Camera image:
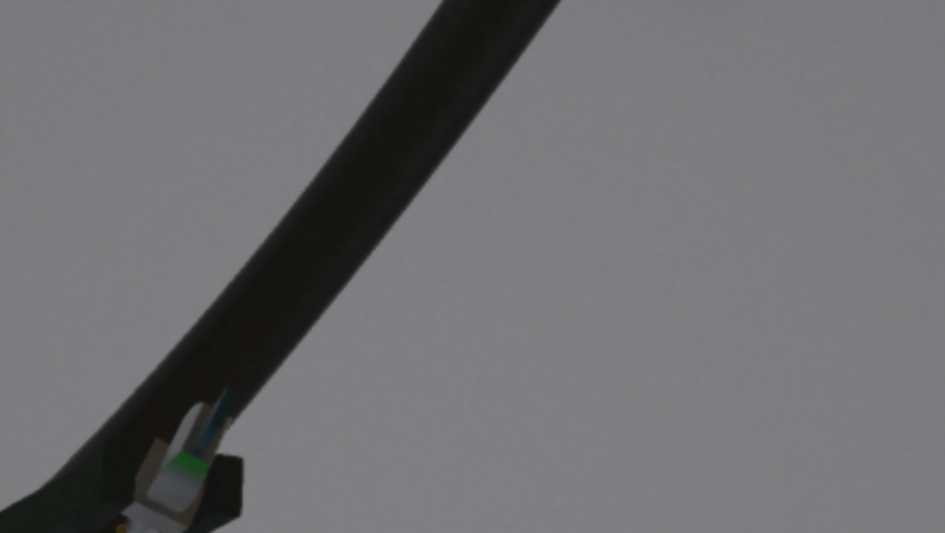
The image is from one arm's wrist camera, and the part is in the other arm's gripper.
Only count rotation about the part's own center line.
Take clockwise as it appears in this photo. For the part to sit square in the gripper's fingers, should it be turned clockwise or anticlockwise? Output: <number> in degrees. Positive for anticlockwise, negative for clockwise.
22.2

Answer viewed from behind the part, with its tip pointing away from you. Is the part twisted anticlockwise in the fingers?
yes

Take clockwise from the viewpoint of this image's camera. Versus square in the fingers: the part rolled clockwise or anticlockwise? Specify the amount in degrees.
clockwise, 22.2°
